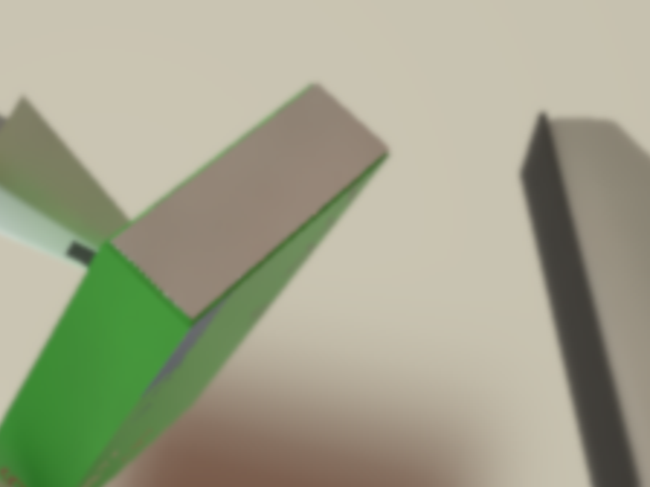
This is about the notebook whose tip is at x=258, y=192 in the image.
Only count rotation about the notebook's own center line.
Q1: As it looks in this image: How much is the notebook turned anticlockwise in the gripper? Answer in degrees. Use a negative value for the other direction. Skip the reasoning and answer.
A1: -21
